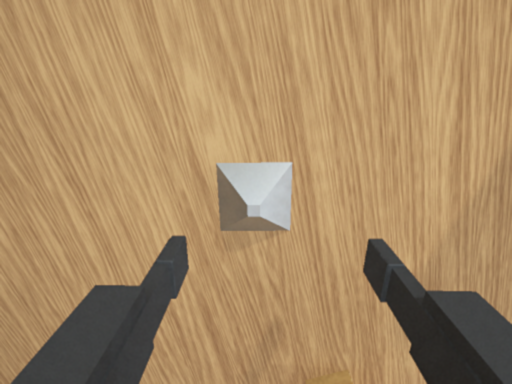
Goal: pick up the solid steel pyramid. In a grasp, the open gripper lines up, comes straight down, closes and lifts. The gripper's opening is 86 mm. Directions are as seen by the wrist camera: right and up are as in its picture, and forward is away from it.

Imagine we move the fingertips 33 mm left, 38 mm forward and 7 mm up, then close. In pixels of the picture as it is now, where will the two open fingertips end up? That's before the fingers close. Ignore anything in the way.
[150, 227] and [287, 229]

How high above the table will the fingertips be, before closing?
14 mm

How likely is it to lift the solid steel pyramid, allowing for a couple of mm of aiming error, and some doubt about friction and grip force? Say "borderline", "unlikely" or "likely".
unlikely

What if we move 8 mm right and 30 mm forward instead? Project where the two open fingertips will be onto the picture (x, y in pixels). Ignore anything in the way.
[213, 241] and [358, 243]

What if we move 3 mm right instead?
[193, 252] and [370, 255]

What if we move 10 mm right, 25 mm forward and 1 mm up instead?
[216, 241] and [365, 244]

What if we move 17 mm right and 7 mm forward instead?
[225, 249] and [393, 252]
